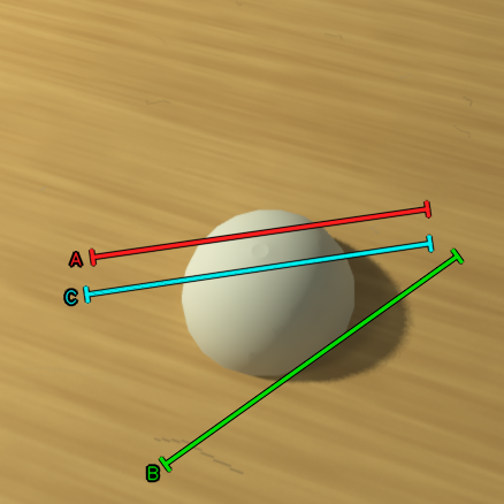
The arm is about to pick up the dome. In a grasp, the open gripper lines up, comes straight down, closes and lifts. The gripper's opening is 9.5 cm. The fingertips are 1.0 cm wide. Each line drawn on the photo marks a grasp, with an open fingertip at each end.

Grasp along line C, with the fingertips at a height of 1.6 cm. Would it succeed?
No.
